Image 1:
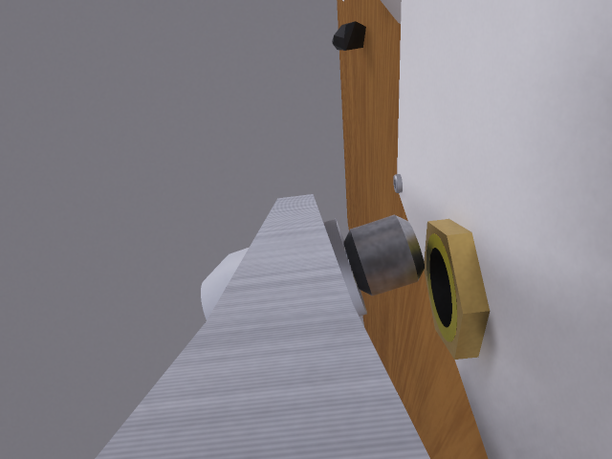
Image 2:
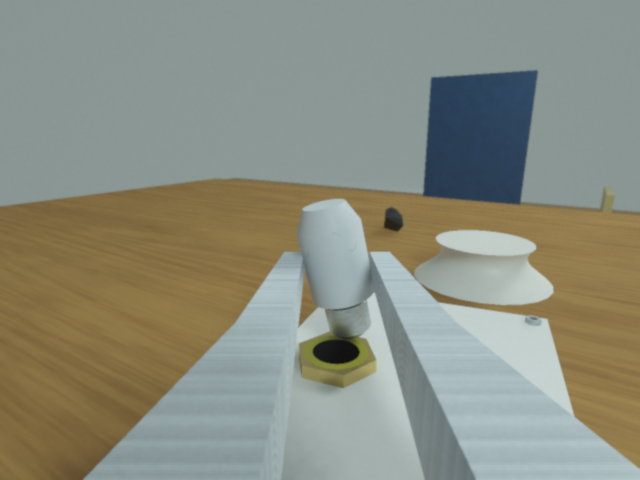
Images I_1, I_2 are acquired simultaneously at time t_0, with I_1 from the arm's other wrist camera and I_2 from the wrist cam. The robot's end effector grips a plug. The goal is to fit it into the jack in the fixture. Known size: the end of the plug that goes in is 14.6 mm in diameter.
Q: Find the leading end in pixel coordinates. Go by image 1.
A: [415, 244]

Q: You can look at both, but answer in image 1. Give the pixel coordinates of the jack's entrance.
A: [440, 287]

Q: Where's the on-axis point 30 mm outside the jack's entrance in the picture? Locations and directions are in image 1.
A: [285, 304]

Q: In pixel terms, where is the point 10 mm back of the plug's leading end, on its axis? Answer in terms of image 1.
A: [369, 259]

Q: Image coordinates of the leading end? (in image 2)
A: [351, 331]

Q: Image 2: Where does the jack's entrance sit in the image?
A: [336, 351]

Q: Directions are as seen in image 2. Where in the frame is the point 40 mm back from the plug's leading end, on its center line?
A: [327, 219]

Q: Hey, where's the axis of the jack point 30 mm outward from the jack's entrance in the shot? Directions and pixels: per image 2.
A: [336, 262]

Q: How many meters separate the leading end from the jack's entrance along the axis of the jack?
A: 0.0024 m

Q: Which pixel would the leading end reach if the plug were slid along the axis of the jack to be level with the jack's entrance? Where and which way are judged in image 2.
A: [351, 337]

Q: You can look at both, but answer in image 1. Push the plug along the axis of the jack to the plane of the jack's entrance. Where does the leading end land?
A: [427, 243]

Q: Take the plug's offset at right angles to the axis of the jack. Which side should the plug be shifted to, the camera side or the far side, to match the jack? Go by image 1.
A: The camera side, 5.8 mm.

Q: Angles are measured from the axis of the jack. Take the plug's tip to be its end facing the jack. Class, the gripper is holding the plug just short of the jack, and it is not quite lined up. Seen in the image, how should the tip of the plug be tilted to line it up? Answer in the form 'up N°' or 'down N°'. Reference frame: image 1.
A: down 11°

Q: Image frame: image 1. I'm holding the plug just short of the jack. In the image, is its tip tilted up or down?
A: Up

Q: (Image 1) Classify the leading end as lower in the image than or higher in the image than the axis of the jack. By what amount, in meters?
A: higher, 0.0088 m

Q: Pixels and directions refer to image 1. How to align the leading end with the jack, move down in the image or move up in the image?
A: down

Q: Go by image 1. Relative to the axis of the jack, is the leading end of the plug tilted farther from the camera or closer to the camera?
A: closer

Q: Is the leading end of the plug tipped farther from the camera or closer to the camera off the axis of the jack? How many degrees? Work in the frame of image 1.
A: closer, 5°

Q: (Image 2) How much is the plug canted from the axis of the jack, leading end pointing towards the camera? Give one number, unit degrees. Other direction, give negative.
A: -1

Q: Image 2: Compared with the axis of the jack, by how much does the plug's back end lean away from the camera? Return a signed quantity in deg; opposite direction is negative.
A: -1
